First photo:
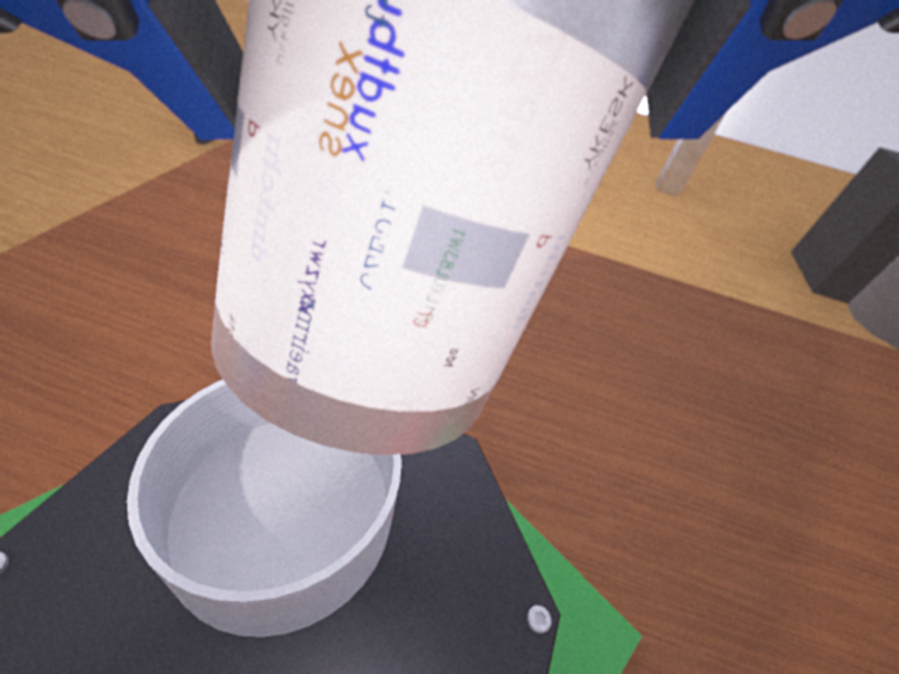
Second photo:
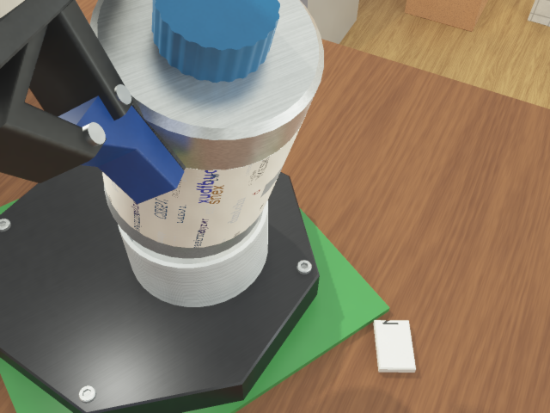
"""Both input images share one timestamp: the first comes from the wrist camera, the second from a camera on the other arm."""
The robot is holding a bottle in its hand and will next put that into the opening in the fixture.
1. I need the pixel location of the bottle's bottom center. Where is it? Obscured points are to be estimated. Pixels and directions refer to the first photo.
[358, 359]
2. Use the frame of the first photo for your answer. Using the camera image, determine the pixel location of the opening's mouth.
[276, 460]
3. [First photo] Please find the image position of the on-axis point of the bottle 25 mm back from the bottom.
[389, 261]
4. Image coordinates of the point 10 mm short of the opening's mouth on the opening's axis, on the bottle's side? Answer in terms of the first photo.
[272, 440]
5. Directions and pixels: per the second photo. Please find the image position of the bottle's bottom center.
[187, 185]
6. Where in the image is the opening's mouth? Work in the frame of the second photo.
[192, 204]
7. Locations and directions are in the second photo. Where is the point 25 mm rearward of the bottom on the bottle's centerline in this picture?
[192, 152]
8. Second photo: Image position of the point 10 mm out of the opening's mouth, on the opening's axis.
[190, 190]
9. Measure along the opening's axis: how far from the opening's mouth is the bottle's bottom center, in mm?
37.1 mm
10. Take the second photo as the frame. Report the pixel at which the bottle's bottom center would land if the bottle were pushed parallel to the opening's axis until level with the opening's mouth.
[196, 242]
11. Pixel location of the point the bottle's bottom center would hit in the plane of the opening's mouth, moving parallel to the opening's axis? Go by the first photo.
[354, 445]
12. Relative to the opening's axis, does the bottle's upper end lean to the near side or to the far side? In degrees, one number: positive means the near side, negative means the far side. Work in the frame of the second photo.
15
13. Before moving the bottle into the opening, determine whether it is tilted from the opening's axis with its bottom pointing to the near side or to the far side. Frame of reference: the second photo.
Far side
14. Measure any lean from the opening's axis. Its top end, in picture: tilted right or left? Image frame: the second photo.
right
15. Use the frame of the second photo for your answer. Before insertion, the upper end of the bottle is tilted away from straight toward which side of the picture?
Right
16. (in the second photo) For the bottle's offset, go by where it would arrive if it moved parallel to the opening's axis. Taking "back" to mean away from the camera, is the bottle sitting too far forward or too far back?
too far forward
